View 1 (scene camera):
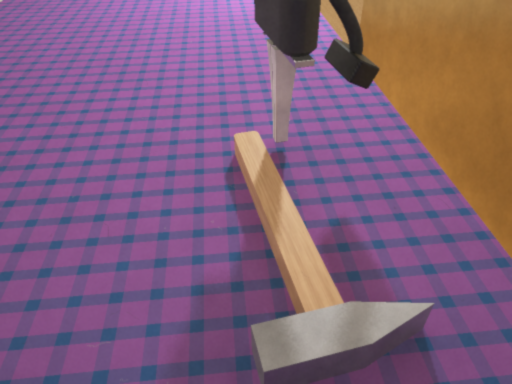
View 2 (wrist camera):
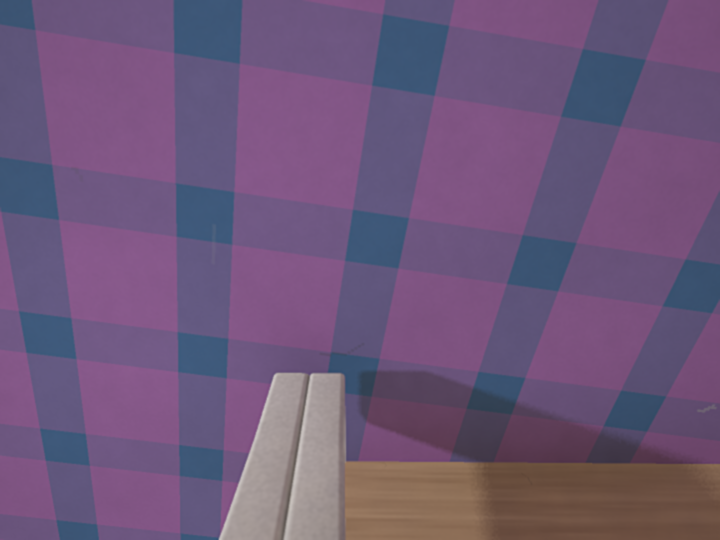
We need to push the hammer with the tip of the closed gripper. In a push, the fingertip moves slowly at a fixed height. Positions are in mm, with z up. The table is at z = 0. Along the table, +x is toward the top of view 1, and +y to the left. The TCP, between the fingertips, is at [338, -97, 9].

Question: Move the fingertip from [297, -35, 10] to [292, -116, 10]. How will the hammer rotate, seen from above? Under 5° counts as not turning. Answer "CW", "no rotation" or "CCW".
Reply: CW
